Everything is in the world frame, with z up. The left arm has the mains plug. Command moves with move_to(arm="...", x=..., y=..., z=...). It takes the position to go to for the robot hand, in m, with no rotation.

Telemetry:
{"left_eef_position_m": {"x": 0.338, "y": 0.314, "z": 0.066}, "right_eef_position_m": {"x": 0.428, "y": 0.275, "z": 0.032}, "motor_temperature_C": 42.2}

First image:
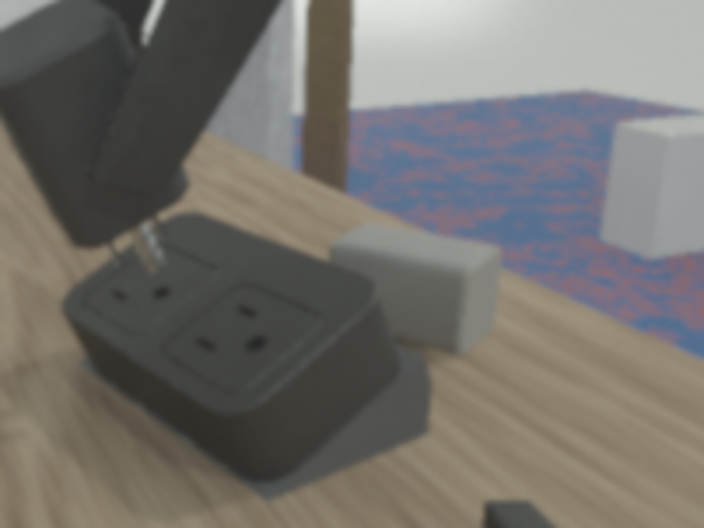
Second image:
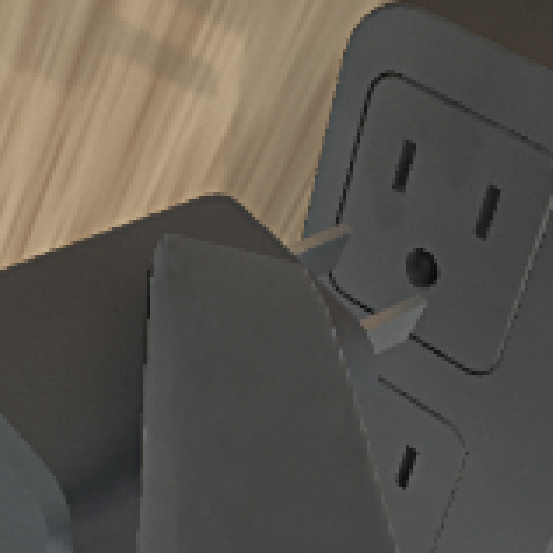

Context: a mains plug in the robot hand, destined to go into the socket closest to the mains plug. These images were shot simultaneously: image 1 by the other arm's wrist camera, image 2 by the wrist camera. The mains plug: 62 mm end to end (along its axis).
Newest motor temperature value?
42.2 C
